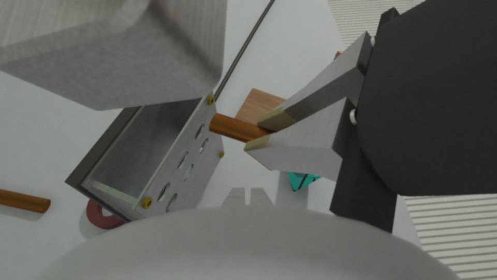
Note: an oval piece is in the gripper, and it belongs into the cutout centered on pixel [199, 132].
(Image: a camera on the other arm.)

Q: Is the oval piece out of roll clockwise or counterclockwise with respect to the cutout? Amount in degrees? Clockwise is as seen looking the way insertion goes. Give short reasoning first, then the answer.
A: Across its tip, its midline runs from (208, 130) to (217, 113)
Matched to the cutout, that would run from (208, 130) to (217, 113)
So it's rolled about 0°
Final answer: 0°

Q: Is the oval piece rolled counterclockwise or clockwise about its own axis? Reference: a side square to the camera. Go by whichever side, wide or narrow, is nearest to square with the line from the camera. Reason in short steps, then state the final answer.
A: Across its tip, its midline runs from (208, 130) to (217, 113)
Square to the camera, that would run from (210, 132) to (216, 111)
So it's rolled about 30° clockwise
Final answer: clockwise

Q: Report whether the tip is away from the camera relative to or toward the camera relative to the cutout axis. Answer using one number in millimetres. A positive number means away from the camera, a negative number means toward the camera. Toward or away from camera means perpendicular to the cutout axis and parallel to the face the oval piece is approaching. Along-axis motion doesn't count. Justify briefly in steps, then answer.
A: Tip at (213, 121), cutout at (199, 132)
Gap along the axis ≈ 9.2 mm
Pushed straight in, it lands at (198, 116)
Its miss has a component of 6.9 px toward the camera
Scale that way ≈ 0.71 px/mm
Offset = 6.9 / 0.71 = 9.7 mm
Final answer: -9.7

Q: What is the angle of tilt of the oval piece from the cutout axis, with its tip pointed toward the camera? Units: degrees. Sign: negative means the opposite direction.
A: 0
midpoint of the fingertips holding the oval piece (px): (264, 143)
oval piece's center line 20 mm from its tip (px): (248, 133)
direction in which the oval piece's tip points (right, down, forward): [-0.93, -0.31, 0.20]
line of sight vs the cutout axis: 68°
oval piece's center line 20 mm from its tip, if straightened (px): (247, 133)
